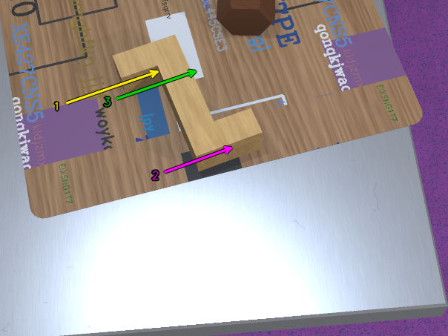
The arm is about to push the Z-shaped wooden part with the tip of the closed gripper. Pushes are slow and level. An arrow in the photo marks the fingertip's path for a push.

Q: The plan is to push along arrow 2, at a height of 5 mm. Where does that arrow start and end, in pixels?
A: From (165, 172) to (230, 148)

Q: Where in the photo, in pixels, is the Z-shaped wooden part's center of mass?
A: (186, 101)

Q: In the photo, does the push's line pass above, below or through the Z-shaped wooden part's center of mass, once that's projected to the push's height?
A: Below it

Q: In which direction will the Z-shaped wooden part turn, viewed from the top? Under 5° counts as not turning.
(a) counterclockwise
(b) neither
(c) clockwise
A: a
